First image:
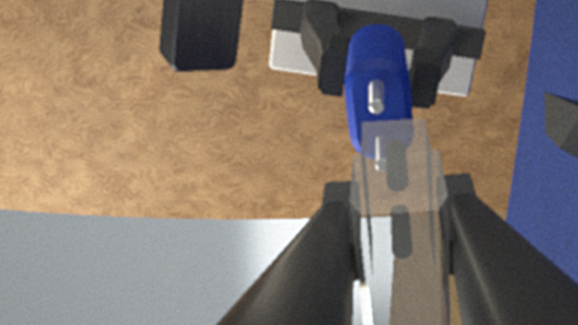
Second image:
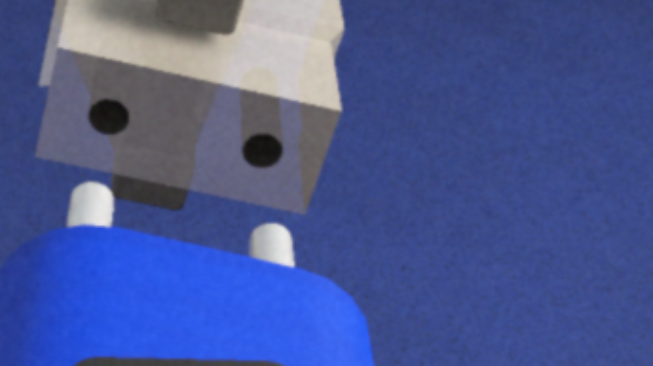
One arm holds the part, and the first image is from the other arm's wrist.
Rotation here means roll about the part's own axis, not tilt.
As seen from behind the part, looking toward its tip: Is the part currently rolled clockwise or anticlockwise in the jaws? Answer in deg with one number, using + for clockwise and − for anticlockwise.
14

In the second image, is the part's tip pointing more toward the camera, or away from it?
away

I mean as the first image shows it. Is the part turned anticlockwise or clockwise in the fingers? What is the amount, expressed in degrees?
14° anticlockwise

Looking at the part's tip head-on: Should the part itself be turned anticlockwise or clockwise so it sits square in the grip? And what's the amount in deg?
14° clockwise

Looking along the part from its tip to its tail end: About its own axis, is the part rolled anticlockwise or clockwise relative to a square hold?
anticlockwise
